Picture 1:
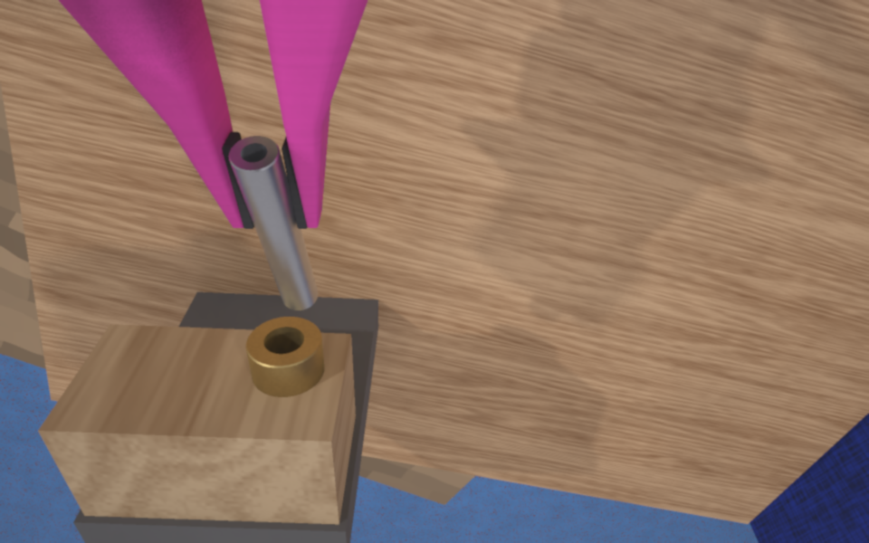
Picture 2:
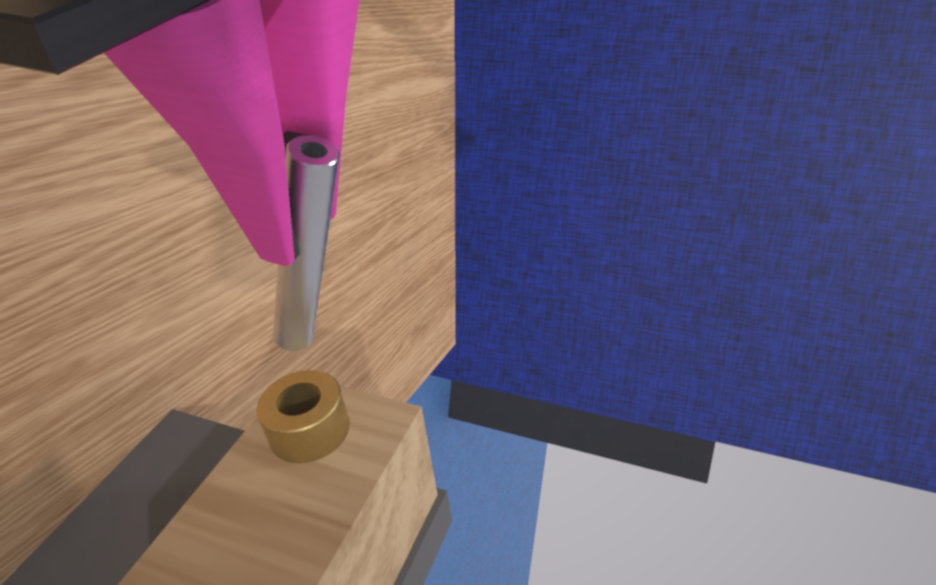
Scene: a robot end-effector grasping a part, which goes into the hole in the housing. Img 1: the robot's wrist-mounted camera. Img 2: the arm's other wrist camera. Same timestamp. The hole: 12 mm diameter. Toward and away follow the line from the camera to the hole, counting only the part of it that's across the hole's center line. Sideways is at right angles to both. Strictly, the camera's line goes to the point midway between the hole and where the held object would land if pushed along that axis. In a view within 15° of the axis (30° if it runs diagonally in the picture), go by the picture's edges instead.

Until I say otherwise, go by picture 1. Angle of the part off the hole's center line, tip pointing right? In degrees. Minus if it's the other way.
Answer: 6
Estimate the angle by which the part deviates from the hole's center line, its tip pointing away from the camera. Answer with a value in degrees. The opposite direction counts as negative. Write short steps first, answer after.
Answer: If it were straight, the part would be seen about 52° from end-on
It's seen about 32° from end-on
Its tail end leans 52 - 32 = 20° towards the camera, so its tip points away from the camera
=> 20
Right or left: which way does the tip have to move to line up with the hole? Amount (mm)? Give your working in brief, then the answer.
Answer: Tip at x=300, y=294, hole at x=284, y=340
Gap along the axis ≈ 17.2 mm
Pushed straight in, it lands at x=305, y=338
Its miss has a component of 21.0 px right
Scale that way ≈ 3.41 px/mm
Offset = 21.0 / 3.41 = 6.2 mm
=> Left, 6.2 mm
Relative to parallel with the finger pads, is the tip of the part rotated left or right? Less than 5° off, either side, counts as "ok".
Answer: ok
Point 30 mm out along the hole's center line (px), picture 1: x=272, y=259
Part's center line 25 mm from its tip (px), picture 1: x=283, y=245
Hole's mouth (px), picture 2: x=298, y=398
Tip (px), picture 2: x=293, y=335
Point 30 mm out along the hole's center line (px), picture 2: x=268, y=312
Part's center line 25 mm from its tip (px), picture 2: x=300, y=267
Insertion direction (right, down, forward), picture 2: [0.08, 0.79, 0.61]
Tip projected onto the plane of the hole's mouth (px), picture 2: x=308, y=381
